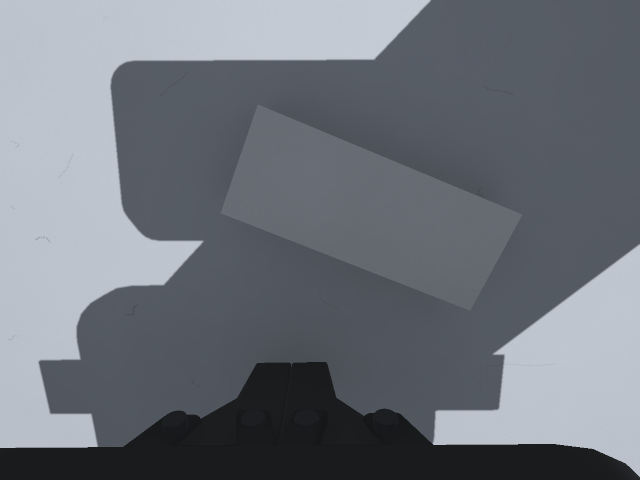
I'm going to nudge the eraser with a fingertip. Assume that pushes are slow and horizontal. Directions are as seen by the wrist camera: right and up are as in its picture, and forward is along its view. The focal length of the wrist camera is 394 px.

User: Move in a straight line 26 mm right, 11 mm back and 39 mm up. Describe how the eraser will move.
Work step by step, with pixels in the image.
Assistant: The push goes from (292, 384) to (402, 231).
In the image, it goes mostly up.
The center of mass is at (367, 208).
The push's line passes right of the center of mass.
Pushing up, right of the center of mass, turns it counterclockwise.
Answer: It slides, and turns counterclockwise by about 25° (seen from above).
